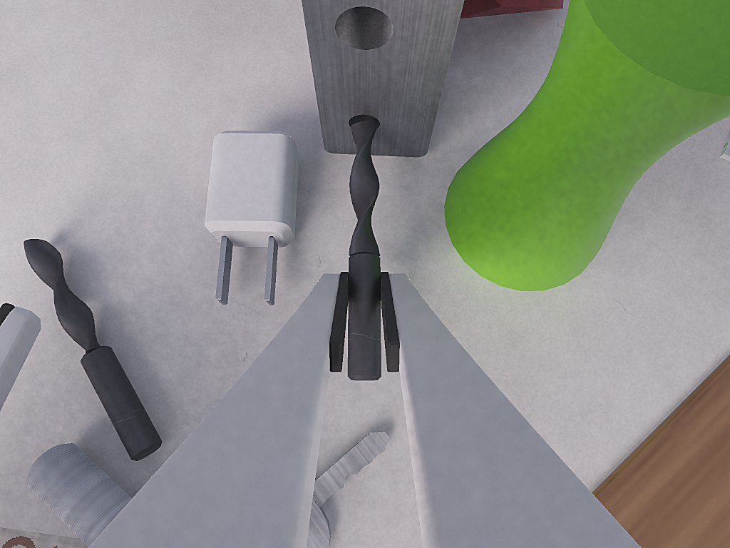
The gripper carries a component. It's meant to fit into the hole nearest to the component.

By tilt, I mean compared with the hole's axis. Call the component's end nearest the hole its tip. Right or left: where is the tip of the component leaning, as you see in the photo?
left
